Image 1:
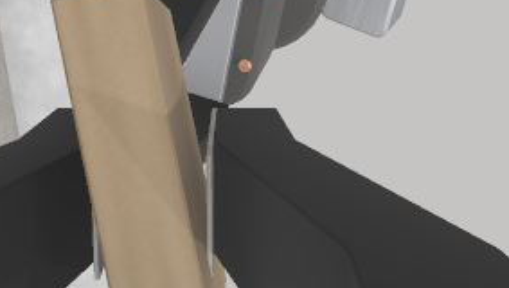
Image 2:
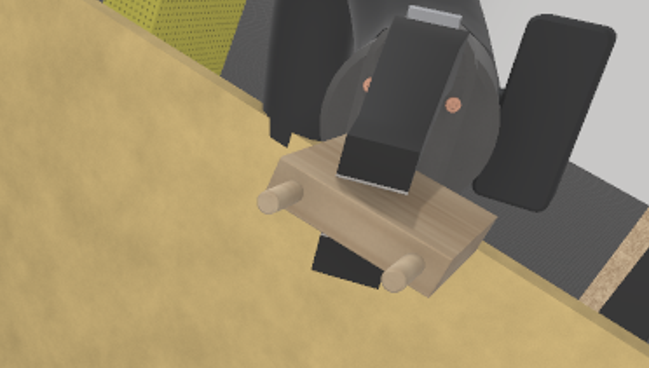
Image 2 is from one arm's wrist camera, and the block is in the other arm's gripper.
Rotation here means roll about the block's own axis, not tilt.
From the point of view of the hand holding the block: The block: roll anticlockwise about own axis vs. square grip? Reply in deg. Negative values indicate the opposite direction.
12.0
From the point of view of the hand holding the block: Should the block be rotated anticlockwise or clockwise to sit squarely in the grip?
Clockwise
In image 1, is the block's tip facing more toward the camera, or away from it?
Away
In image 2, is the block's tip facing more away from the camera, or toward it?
Toward
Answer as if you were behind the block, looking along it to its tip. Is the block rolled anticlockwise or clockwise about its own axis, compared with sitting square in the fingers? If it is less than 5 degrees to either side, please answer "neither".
Anticlockwise
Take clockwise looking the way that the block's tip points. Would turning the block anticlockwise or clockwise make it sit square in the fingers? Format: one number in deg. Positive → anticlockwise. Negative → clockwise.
-12.0
